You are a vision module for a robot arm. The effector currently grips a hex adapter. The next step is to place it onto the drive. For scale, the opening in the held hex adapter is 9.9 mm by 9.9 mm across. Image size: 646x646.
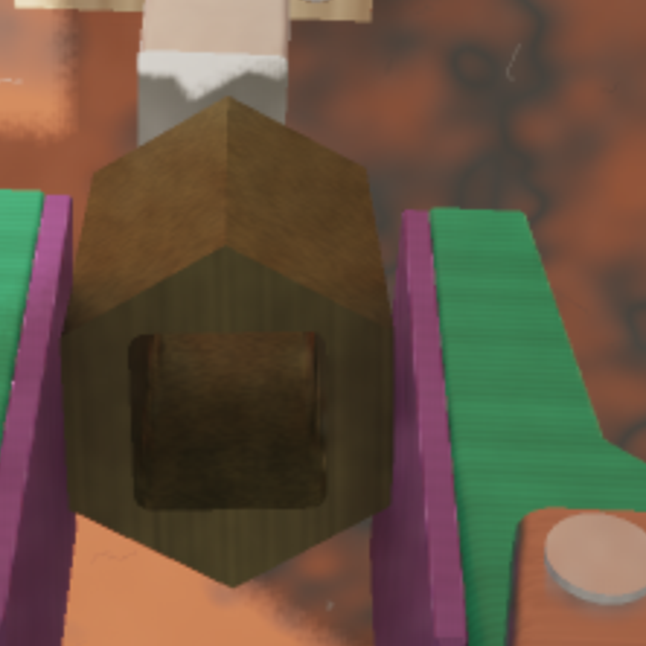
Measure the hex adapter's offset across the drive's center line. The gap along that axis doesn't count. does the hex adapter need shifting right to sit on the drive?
no
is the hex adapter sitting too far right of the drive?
yes
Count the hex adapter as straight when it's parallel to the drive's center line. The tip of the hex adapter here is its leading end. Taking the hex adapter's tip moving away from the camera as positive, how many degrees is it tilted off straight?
16°
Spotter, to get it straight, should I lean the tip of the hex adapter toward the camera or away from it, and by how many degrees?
Toward the camera, 16°
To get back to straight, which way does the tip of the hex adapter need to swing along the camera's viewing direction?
Toward the camera
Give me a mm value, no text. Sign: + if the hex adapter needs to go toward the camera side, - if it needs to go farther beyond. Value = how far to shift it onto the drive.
3.7
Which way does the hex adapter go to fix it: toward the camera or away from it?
Toward the camera, 3.7 mm.
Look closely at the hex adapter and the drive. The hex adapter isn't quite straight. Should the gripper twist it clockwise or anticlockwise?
clockwise
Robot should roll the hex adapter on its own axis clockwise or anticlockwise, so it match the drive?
clockwise
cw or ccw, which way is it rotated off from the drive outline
ccw
